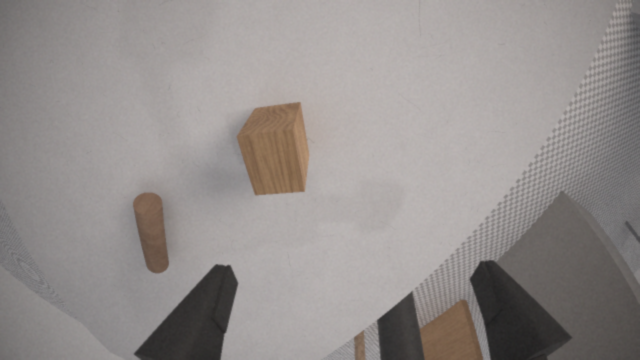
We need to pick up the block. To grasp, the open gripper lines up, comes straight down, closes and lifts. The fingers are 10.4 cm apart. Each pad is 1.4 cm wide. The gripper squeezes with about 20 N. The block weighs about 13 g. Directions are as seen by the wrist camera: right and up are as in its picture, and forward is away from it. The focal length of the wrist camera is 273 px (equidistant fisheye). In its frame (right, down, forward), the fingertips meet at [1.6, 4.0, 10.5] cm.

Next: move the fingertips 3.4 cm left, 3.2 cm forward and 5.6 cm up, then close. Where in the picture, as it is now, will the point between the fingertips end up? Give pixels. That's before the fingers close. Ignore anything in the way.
[284, 147]

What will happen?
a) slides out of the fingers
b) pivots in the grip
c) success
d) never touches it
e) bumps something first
c

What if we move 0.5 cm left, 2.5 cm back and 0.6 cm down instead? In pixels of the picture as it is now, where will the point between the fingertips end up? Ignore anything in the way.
[354, 320]
